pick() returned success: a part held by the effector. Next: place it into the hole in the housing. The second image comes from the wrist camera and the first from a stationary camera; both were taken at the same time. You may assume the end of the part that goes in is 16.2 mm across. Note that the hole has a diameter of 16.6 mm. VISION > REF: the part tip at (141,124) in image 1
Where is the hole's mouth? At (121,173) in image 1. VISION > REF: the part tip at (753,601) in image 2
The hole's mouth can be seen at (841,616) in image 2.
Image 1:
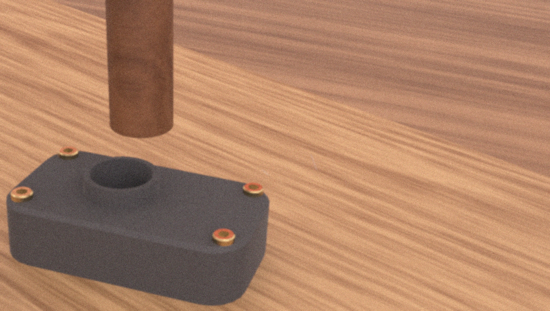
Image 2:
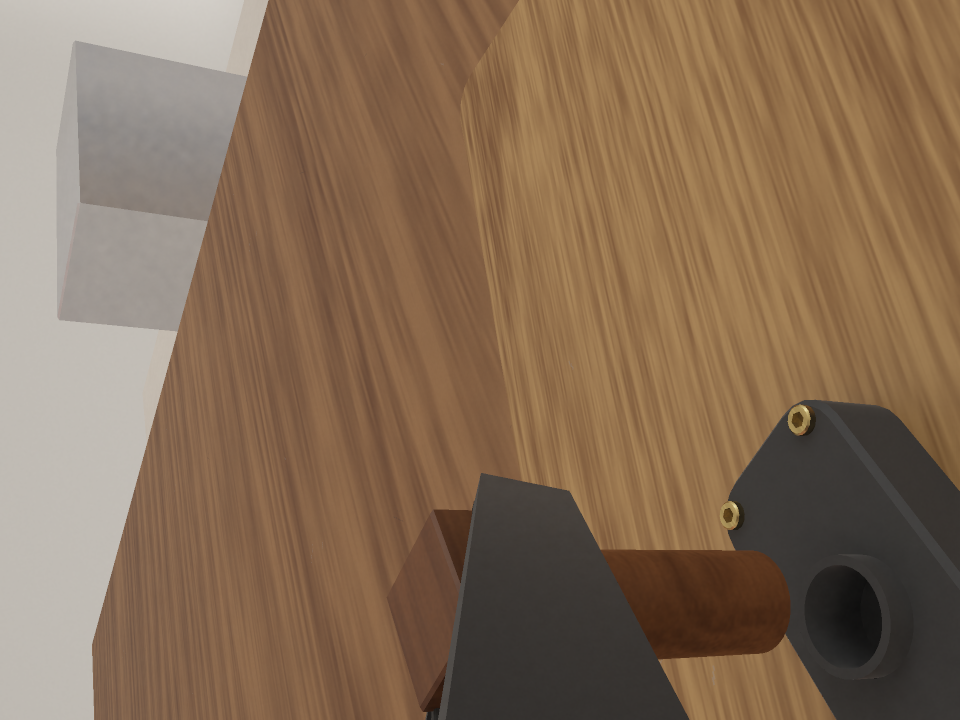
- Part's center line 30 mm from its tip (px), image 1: (139,12)
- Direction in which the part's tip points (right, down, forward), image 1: [-0.05, 0.88, 0.47]
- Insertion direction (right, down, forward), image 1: [-0.07, 0.89, 0.45]
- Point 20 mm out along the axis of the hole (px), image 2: (747,619)
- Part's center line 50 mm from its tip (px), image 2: (482,608)
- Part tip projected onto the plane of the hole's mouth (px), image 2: (819,599)
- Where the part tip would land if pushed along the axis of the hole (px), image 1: (141,173)
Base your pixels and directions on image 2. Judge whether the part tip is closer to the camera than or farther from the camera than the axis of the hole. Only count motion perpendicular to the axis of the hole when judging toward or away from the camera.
Farther
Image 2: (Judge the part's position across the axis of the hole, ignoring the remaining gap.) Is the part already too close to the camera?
No
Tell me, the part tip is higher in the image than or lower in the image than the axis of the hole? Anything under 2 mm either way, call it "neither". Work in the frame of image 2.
Higher
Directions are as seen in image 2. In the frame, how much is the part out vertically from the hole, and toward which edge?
3 mm, toward the top edge
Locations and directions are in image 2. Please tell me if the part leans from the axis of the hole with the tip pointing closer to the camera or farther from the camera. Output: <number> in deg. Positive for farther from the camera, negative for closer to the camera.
1
